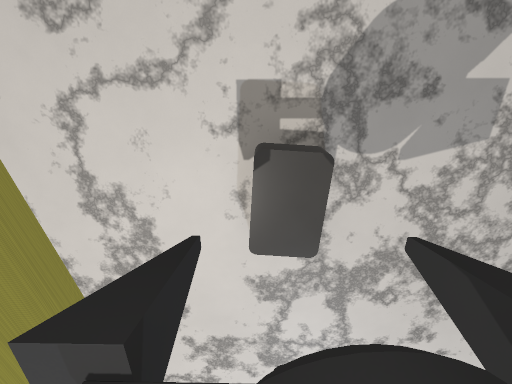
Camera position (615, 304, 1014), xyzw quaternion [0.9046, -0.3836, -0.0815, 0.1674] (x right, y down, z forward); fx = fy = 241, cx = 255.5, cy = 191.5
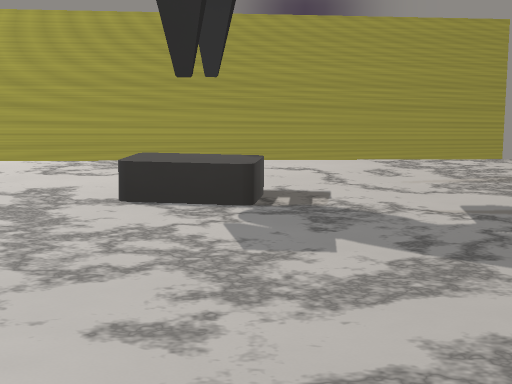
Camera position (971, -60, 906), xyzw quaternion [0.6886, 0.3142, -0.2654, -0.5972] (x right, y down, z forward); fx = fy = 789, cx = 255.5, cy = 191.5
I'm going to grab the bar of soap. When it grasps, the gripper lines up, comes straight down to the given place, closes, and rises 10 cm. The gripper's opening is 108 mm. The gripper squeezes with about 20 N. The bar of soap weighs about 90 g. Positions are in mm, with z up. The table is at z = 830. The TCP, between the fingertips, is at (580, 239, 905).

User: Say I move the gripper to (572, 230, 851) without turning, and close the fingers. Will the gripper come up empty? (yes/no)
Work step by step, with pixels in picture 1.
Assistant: Open fingertips: (219, 214) and (363, 215)
Their height above the table: 21 mm
Way in: clear.
The fingers overlap it by 4 mm from their tips.
Width at the pads: 54 mm
Once gripped, the pads press on it head-on.
Weight: about 90 g
Center of mass: (286, 201), 7 mm horizontally from the middle of where it's gripped
The pads can hold that.
Answer: no
